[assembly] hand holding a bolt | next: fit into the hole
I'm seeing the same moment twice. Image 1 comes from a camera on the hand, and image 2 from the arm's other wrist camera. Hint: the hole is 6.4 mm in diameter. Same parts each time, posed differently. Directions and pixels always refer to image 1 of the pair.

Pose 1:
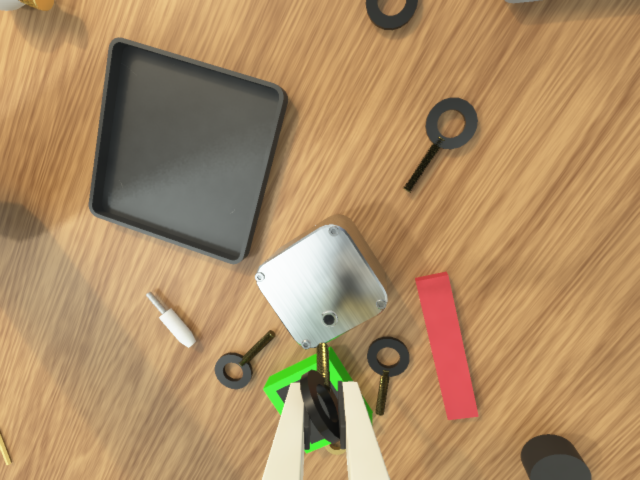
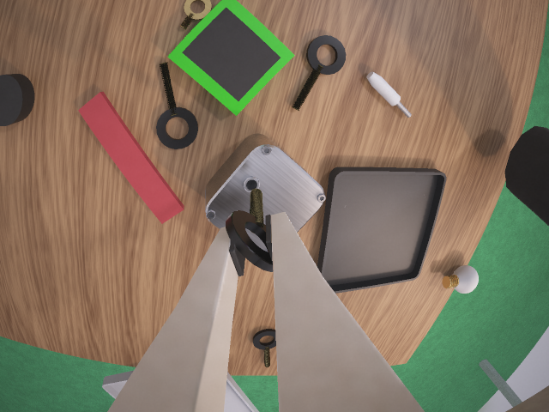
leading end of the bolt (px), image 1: [322, 347]
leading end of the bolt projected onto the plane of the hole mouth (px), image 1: [329, 326]

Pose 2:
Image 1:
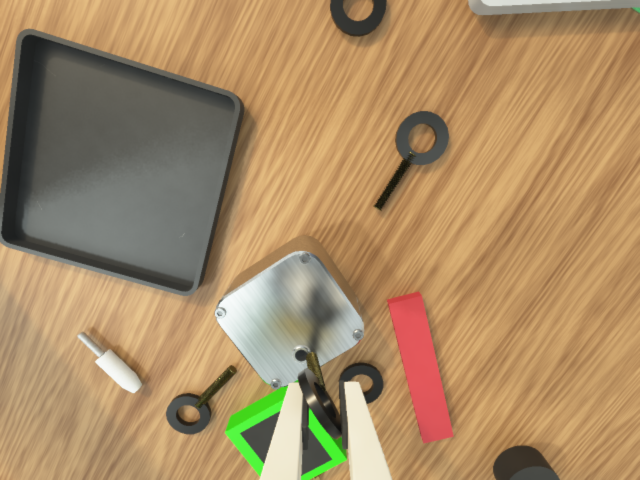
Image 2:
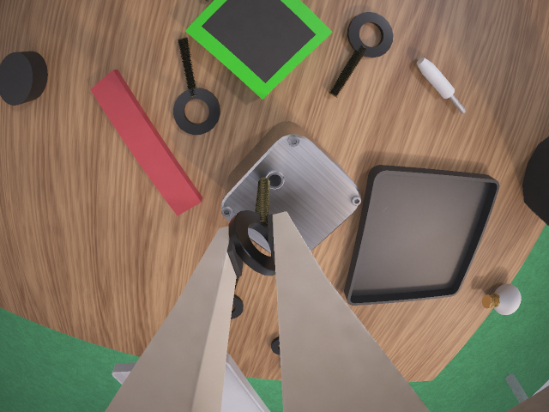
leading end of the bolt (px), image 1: [311, 357]
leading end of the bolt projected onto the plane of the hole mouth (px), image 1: [311, 356]

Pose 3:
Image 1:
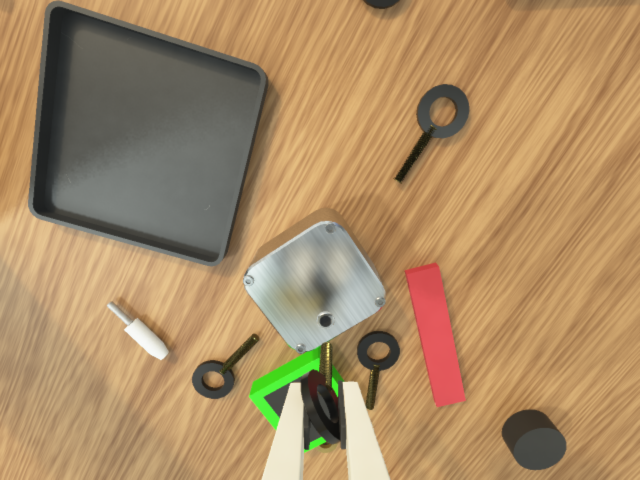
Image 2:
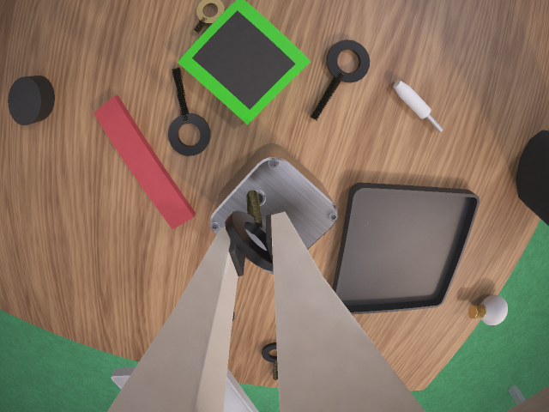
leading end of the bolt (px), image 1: [326, 346]
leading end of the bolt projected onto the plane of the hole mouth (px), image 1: [326, 333]

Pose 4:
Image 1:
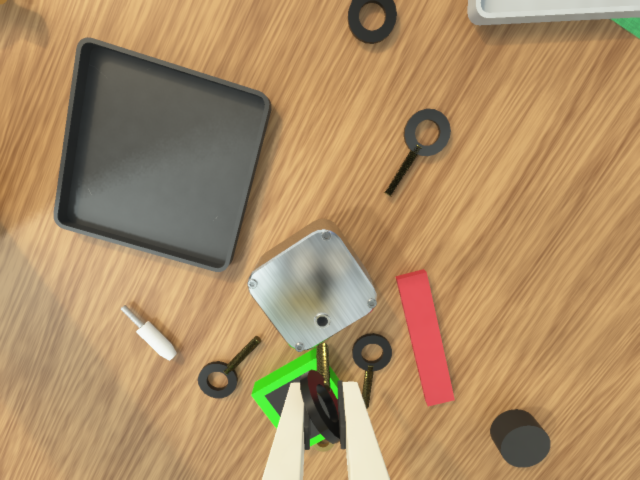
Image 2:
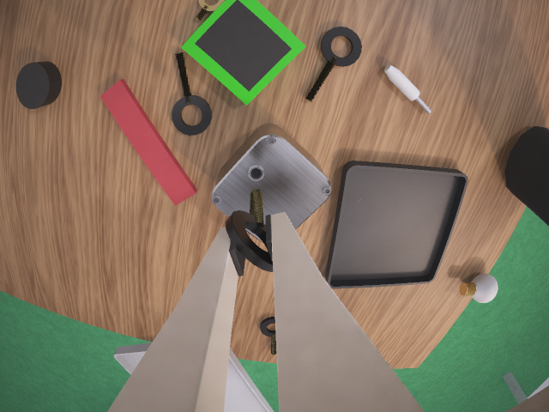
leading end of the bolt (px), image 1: [322, 347]
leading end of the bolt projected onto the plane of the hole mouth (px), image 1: [322, 321]

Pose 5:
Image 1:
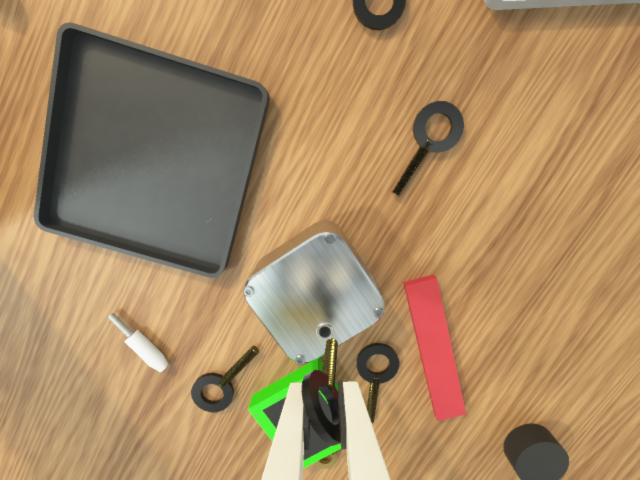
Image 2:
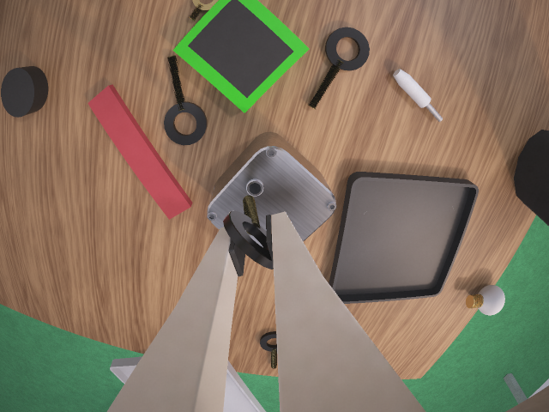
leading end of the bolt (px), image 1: [331, 343]
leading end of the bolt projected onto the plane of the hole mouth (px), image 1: [331, 331]
